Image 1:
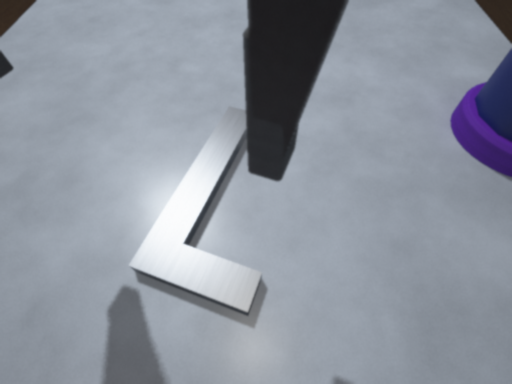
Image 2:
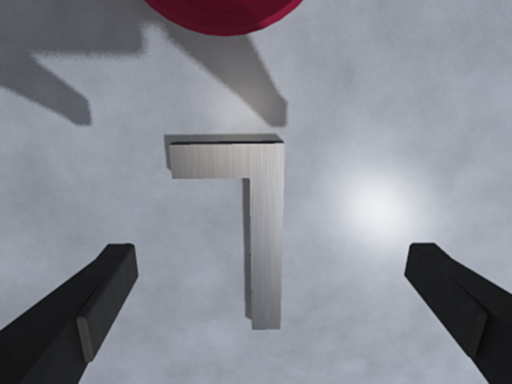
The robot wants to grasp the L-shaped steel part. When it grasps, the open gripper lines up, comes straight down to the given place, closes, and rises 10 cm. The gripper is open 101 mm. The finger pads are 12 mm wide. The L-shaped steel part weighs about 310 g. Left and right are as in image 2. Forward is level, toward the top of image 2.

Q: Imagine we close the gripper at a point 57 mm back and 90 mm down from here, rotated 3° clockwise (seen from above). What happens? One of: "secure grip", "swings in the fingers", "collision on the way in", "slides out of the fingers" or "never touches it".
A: secure grip
